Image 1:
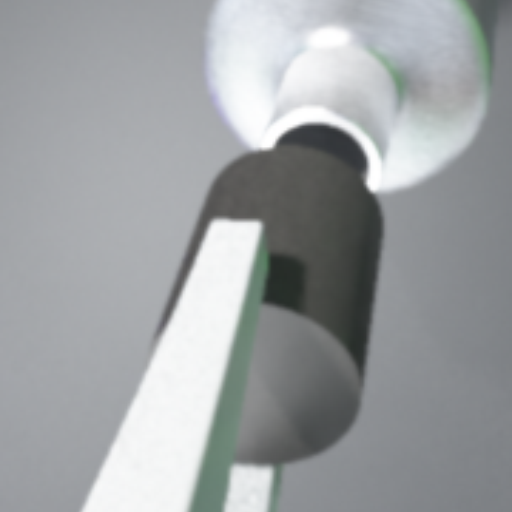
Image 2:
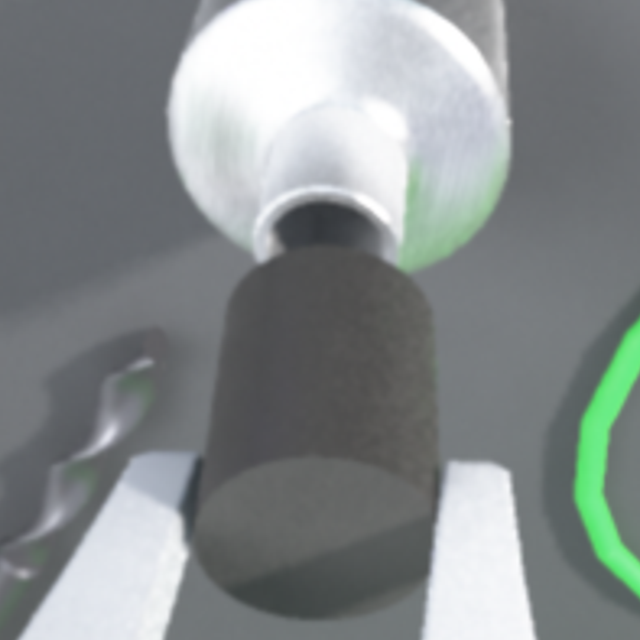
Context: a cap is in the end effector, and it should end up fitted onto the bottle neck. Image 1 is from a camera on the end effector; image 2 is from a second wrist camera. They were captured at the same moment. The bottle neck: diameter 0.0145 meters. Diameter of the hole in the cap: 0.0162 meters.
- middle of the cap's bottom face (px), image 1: (295, 222)
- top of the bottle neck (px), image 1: (320, 165)
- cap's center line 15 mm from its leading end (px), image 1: (273, 308)
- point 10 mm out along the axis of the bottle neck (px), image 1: (305, 215)
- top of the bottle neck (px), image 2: (327, 251)
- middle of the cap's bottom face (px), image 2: (331, 328)
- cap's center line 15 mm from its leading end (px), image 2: (325, 441)
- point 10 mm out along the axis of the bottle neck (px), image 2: (319, 311)
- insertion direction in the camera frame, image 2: [-0.08, -0.65, 0.75]
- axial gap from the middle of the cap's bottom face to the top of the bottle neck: 13.3 mm
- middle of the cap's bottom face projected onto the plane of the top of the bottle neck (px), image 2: (341, 247)
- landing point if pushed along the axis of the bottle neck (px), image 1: (315, 155)
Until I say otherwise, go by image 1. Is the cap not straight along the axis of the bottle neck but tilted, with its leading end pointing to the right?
no
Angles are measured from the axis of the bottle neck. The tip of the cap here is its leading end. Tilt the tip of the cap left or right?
Right
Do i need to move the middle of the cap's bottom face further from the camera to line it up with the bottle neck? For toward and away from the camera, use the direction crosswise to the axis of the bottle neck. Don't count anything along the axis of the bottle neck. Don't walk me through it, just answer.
yes
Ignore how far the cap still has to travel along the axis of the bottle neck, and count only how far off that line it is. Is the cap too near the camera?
Yes
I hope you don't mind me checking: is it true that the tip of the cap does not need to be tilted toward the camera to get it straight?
No
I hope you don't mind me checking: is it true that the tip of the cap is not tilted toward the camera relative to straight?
Yes
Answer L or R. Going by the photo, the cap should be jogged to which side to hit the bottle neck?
R
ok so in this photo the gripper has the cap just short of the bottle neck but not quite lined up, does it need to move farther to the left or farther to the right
farther to the right
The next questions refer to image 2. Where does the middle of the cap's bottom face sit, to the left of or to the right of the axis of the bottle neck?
right
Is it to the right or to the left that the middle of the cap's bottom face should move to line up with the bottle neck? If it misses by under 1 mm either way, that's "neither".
left
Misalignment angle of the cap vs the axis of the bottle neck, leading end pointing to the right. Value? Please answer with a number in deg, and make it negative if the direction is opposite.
-2
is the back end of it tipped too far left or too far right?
right
